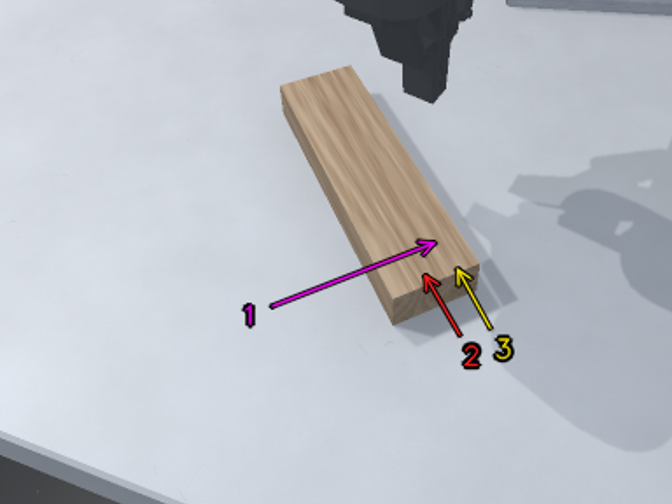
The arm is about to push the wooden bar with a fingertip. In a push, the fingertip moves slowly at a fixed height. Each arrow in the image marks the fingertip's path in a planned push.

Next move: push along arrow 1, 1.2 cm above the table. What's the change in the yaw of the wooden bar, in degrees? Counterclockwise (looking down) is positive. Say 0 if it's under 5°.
26
